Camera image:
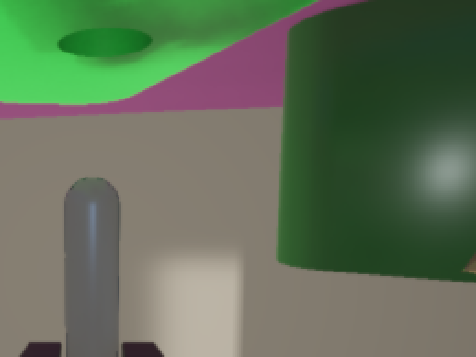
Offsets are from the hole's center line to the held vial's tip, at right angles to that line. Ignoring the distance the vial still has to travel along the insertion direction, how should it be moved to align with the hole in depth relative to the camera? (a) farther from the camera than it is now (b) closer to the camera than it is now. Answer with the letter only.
b

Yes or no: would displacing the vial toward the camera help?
Yes

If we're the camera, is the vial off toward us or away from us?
away from us

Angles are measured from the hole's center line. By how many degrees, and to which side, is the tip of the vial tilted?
2° to the right

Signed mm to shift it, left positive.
-2.1 mm

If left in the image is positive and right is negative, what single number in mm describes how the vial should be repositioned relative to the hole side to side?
-2.1 mm

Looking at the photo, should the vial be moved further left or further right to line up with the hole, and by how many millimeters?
Further right, 2.1 mm
